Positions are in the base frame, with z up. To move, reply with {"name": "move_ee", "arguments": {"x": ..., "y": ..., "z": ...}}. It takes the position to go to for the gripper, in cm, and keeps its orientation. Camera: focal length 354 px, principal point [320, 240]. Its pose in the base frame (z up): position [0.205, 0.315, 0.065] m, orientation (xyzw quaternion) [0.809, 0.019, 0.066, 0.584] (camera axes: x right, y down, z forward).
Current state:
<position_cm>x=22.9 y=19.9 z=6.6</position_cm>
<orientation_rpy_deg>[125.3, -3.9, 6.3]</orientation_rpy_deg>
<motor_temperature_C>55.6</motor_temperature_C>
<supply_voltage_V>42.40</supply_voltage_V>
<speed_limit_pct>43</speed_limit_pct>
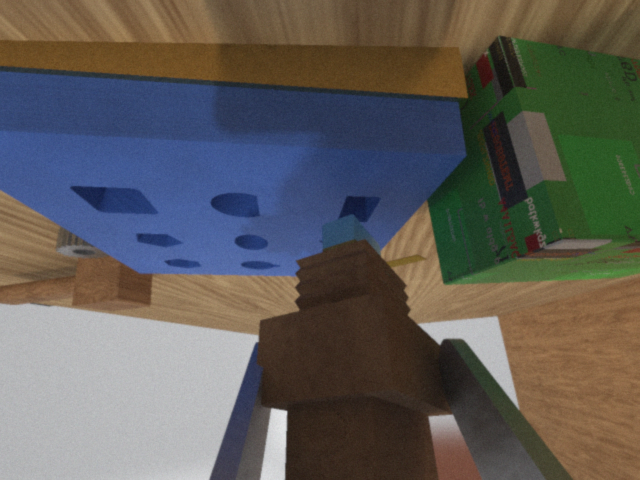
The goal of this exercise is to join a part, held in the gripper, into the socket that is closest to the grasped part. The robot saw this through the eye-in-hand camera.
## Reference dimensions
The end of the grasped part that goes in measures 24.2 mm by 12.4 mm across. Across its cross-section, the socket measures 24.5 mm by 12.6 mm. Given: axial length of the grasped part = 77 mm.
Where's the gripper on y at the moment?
19.9 cm

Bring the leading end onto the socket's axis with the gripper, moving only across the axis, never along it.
{"name": "move_ee", "arguments": {"x": 23.2, "y": 19.6, "z": 6.6}}
